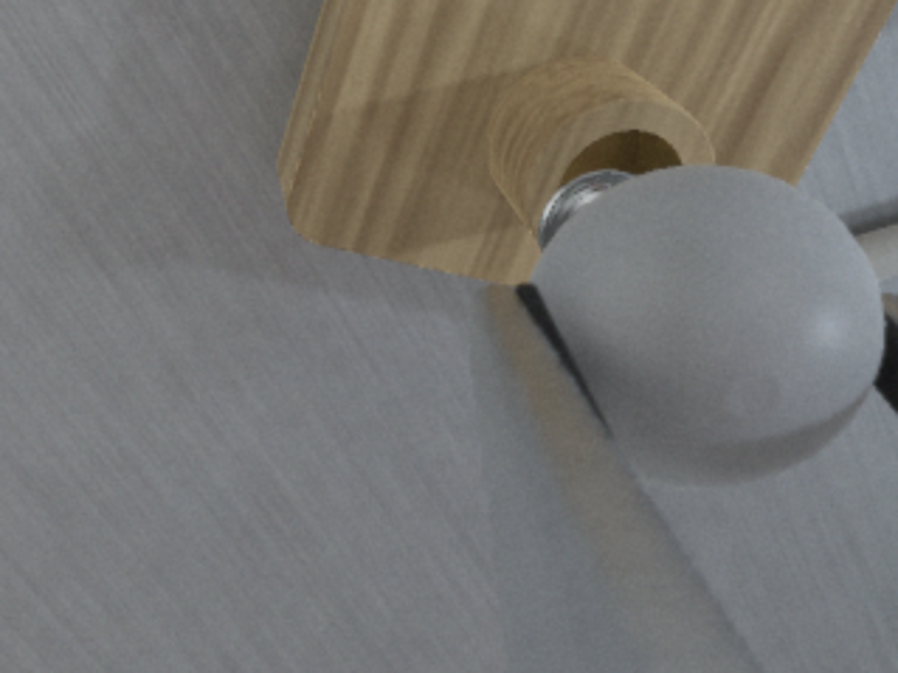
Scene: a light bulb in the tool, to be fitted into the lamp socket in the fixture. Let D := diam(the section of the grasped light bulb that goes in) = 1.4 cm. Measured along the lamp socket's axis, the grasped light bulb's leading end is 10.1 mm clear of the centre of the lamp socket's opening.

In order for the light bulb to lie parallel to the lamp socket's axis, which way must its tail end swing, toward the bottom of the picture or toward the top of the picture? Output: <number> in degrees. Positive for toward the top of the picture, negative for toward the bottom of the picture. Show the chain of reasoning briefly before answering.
Leading end at (599, 226)
30 mm back along its center line: (687, 323)
If it were straight, that would be at (713, 360)
The difference has a component of 35.8 px toward the top of the picture
At about 10.1 px/mm, that's 35.8 / 10.1 = 3.5 mm
Its tail end leans asin(3.5 / 30) = 7° that way, so its leading end points toward the bottom of the picture
=> -7
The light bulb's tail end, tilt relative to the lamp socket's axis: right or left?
Left
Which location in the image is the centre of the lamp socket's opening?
(620, 189)
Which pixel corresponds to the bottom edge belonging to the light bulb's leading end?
(589, 282)
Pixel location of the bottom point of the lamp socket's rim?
(607, 245)
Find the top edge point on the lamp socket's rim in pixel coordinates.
(633, 130)
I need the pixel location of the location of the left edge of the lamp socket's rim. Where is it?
(558, 189)
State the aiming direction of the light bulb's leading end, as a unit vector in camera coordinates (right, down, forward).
[0.11, -0.38, 0.92]
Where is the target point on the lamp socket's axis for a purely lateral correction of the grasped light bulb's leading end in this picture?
(652, 222)
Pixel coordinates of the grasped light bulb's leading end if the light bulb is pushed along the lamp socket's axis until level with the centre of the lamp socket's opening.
(570, 193)
